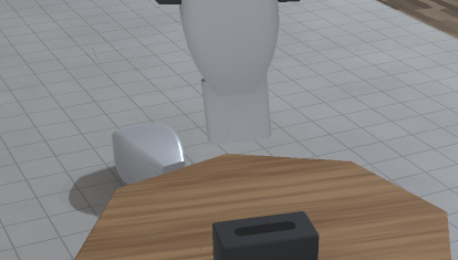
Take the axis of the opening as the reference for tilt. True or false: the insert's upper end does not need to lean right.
false
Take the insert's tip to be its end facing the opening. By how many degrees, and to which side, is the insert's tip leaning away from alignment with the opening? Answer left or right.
4.4 degrees, right
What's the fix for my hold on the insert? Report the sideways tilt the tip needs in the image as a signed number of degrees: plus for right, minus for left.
-4.4°
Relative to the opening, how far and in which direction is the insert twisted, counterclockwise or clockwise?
It's twisted 7.0° clockwise.
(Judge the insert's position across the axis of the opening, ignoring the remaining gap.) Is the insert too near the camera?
Yes
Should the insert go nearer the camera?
No
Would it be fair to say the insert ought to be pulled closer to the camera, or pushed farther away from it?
pushed
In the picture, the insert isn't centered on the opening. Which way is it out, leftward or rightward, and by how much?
Leftward, 6.3 mm
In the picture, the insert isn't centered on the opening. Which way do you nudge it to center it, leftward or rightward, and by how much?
Rightward, 6.3 mm
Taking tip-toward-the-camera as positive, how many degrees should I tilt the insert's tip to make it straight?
-3.7 degrees
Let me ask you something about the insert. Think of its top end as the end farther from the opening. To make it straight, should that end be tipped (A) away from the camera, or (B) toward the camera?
B
